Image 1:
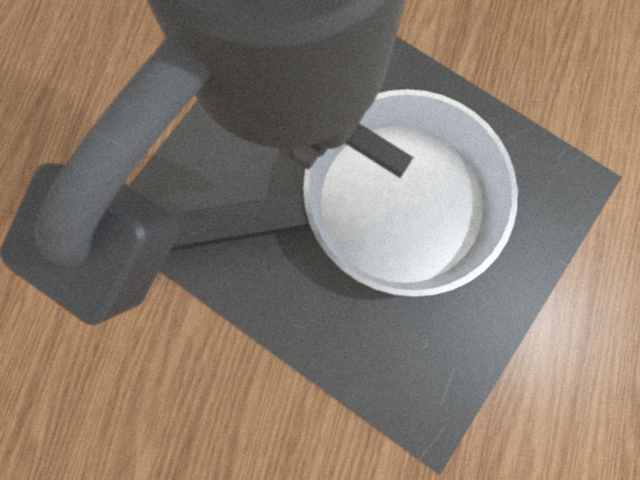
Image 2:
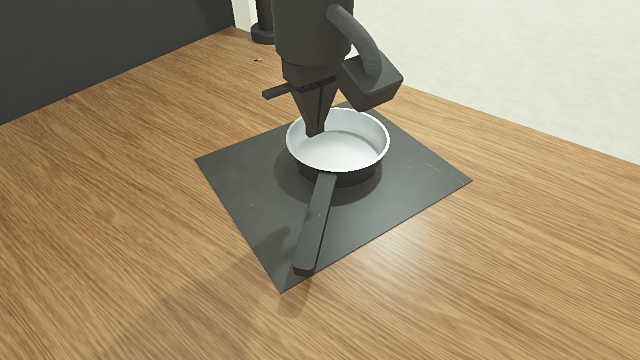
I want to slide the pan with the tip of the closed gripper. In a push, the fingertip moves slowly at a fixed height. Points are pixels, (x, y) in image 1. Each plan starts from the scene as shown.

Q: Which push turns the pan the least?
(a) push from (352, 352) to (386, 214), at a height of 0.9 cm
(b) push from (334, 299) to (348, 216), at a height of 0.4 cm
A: (a)

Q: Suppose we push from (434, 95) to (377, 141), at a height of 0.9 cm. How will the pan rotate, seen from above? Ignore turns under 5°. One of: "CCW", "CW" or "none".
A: CCW

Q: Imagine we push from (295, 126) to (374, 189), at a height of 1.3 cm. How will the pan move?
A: It slides along with almost no turn.

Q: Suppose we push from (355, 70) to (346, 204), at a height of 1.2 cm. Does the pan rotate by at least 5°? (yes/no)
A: yes

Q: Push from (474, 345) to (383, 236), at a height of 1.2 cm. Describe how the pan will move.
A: It slides, and turns clockwise by about 15° (seen from above).

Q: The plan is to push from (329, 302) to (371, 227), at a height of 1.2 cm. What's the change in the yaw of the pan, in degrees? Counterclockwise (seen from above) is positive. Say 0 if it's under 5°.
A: 0

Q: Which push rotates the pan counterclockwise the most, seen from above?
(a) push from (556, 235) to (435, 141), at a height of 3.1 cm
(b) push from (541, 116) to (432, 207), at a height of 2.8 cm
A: (a)
